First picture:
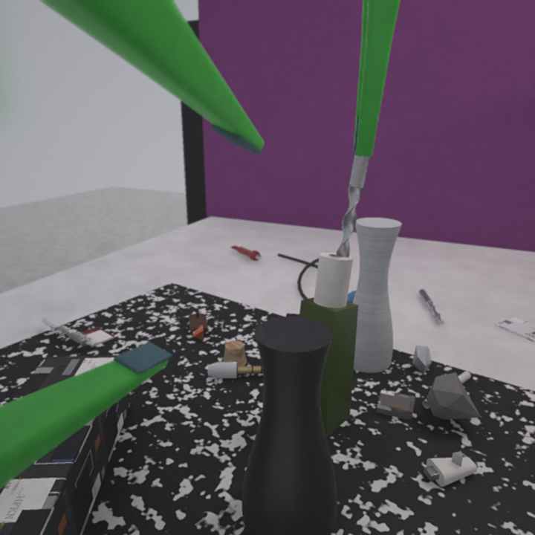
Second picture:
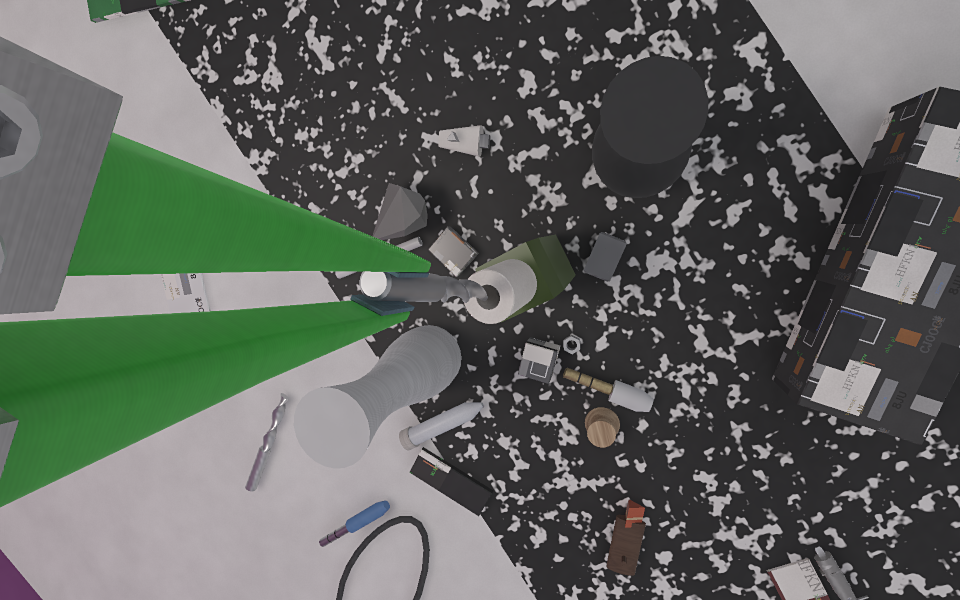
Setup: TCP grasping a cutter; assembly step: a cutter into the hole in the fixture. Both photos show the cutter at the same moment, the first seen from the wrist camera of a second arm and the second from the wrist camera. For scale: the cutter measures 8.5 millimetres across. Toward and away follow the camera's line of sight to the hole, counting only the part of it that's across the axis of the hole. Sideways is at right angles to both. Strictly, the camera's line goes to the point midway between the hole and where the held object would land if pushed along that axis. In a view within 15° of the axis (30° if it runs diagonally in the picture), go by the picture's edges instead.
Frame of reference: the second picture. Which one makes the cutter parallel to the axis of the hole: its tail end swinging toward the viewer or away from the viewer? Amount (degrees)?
10° away
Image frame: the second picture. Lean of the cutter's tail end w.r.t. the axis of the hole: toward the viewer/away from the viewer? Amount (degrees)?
10° toward
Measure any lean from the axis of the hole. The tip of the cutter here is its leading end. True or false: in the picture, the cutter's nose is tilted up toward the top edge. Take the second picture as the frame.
False
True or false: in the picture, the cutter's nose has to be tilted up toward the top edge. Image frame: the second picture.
True
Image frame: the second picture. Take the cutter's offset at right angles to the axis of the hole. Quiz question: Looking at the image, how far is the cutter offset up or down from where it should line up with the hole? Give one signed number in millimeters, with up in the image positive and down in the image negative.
+3 mm
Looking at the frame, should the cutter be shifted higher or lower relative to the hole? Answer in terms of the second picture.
Lower
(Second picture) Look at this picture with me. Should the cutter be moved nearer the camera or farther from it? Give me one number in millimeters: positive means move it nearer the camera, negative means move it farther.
+2 mm
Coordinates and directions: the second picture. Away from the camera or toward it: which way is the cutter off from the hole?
away
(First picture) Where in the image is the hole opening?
[336, 255]
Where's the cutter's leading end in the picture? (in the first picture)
[342, 255]
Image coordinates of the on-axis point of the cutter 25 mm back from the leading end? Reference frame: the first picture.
[349, 218]
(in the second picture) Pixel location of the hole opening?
[487, 297]
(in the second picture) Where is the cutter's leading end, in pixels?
[479, 292]
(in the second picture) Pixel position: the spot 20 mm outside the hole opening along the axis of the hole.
[467, 308]
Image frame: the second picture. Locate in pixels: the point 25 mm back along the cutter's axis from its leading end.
[456, 290]
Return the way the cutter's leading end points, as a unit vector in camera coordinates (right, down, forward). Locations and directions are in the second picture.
[0.30, 0.01, 0.96]
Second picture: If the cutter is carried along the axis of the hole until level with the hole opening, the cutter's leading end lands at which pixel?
[479, 292]
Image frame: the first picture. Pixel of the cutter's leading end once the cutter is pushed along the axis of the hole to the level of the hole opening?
[342, 256]
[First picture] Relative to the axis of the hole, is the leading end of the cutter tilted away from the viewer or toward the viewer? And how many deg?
13° away
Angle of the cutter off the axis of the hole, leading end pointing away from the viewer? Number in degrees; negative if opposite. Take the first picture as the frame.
13
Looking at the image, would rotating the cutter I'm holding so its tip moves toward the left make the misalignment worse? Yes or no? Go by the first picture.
Yes
